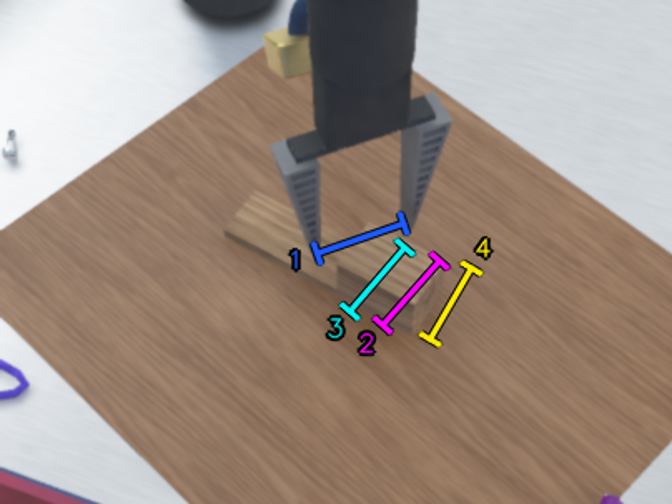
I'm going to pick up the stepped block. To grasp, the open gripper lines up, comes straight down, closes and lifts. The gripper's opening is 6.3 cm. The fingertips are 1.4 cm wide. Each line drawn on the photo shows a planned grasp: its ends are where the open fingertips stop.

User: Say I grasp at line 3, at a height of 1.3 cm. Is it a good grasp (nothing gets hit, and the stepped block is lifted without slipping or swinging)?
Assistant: Yes
